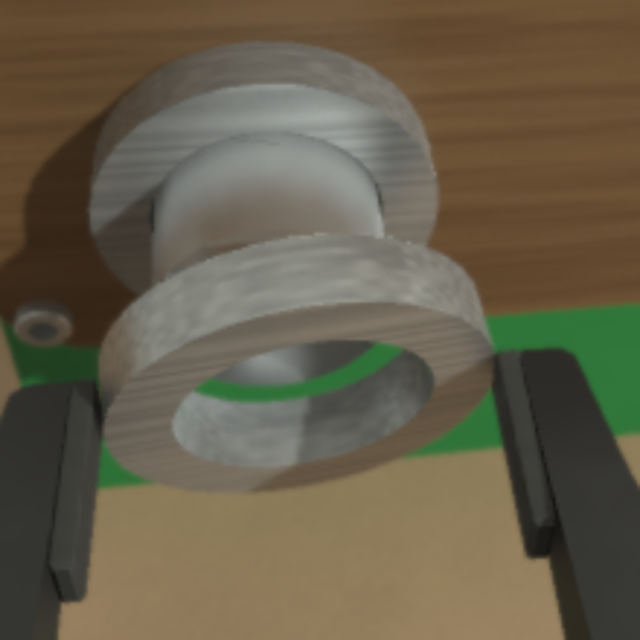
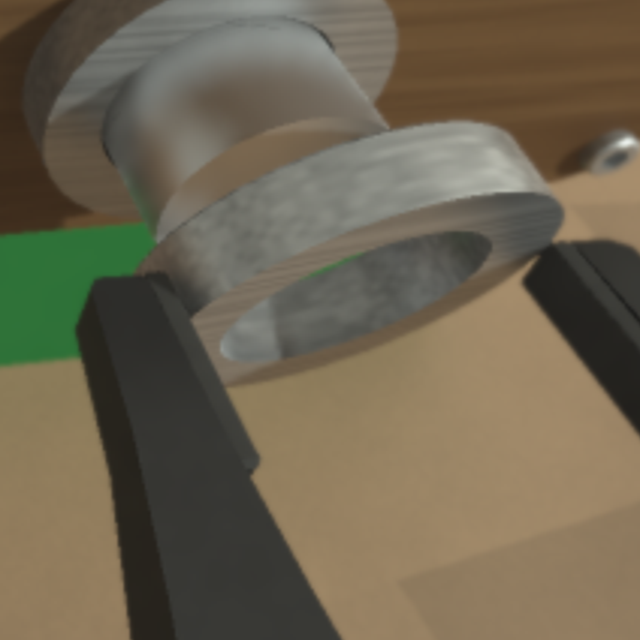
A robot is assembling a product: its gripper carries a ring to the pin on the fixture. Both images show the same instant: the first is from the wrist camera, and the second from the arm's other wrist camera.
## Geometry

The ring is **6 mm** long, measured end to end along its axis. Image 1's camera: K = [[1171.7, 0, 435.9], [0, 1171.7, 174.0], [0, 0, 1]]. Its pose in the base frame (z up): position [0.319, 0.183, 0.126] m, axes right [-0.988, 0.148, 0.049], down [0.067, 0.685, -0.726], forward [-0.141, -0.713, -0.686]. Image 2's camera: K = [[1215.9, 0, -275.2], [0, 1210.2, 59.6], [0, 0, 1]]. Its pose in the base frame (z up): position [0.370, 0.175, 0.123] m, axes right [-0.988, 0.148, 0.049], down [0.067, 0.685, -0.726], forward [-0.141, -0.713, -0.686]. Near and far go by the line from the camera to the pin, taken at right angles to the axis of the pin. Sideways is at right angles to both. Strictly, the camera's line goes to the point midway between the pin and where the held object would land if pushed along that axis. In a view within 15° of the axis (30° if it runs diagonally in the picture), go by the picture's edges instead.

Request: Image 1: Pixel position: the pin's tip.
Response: (274, 312)
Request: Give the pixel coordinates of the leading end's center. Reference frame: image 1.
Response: (294, 341)
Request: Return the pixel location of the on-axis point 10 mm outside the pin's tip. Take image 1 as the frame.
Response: (281, 423)
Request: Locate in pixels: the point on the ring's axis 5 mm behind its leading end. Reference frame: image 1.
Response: (305, 401)
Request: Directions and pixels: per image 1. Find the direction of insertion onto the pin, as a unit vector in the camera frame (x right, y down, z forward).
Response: [-0.15, -0.68, 0.71]
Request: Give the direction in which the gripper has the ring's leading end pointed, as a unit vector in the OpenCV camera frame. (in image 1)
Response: [-0.23, -0.78, 0.58]
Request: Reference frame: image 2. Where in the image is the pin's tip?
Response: (278, 203)
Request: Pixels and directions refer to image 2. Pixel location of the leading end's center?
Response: (312, 232)
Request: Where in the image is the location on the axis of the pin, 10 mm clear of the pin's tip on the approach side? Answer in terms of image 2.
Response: (349, 317)
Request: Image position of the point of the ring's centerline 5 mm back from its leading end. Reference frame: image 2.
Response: (348, 294)
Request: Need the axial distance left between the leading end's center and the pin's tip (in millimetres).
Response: 2.7 mm
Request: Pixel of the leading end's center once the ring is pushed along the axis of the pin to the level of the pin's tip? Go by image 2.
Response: (294, 203)
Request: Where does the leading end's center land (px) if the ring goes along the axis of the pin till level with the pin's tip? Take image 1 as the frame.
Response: (292, 313)
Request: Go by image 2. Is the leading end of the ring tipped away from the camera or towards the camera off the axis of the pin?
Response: towards
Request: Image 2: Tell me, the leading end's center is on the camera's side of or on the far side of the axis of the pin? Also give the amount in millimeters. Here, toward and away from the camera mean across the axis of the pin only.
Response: far side, 1.1 mm
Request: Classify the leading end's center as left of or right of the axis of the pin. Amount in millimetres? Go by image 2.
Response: right, 0.9 mm
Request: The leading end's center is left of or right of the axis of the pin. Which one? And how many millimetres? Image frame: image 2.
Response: right, 0.9 mm
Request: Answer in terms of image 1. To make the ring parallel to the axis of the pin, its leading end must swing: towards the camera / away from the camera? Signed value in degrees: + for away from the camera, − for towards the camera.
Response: 9
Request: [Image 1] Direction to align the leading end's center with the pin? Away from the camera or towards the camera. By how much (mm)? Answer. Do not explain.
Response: towards, 0.3 mm
